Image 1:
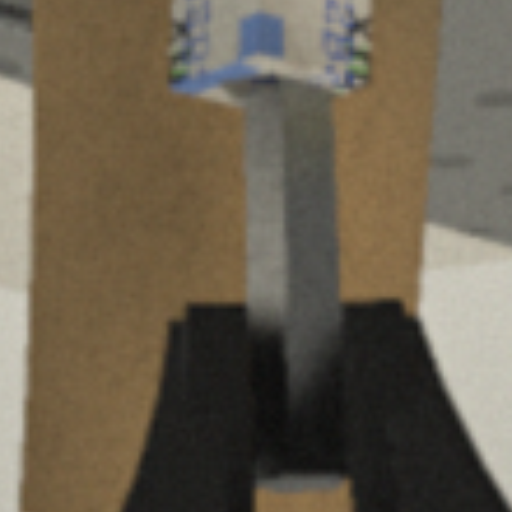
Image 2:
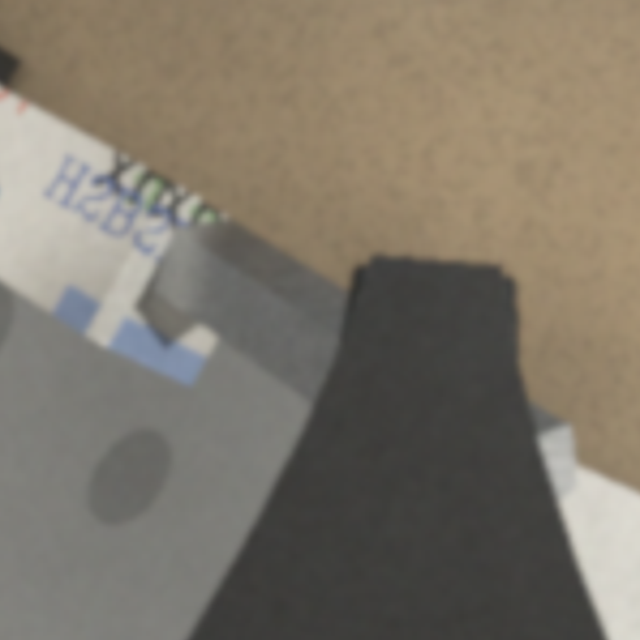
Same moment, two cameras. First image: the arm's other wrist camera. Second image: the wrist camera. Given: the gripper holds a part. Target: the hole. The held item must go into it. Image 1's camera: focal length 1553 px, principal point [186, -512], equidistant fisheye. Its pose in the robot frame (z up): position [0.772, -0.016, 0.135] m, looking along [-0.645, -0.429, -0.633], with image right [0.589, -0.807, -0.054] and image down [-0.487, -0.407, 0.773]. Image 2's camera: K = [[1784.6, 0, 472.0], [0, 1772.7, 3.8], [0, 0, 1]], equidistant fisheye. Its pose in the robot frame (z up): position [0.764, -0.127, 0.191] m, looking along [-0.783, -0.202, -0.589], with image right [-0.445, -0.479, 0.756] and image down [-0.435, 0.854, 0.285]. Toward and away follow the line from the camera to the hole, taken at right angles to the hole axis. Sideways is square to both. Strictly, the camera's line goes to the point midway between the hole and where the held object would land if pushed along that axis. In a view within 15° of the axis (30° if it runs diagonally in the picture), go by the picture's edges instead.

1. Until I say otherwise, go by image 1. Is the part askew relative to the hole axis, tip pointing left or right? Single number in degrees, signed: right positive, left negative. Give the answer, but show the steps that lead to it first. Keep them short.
Tip at [291, 98]
30 mm back along its center line: [297, 345]
If it were straight, that would be at [283, 353]
The difference has a component of 13.6 px right
At about 9.38 px/mm, that's 13.6 / 9.38 = 1.4 mm
Its rear end leans asin(1.4 / 30) = 3° that way, so its tip points left
=> -3
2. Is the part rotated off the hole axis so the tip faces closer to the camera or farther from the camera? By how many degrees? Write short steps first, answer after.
If it were straight, the part would be seen about 73° from end-on
It's seen about 65° from end-on
Its rear end leans 73 - 65 = 8° closer to the camera, so its tip points farther from the camera
=> Farther, 8 deg
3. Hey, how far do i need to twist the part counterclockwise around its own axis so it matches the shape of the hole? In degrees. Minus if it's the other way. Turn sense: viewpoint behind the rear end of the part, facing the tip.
-16
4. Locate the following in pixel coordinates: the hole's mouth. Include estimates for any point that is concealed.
[268, 89]
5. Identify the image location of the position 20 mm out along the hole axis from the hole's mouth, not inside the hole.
[262, 256]
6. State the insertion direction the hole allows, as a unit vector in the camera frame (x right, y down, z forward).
[0.05, -0.77, 0.63]
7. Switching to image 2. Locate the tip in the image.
[198, 264]
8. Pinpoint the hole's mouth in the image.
[184, 289]
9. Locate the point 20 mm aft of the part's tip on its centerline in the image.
[327, 351]
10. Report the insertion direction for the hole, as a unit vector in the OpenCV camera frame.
[-0.76, -0.29, 0.59]
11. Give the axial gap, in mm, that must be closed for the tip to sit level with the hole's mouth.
0.8 mm
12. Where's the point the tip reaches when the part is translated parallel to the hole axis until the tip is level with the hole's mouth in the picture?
[193, 261]
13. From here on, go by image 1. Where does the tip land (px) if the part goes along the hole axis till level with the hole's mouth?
[291, 92]
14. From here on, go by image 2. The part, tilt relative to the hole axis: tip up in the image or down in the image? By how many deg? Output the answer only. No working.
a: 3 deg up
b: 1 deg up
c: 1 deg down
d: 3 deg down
a
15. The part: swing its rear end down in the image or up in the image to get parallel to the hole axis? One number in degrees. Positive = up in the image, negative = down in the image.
+3
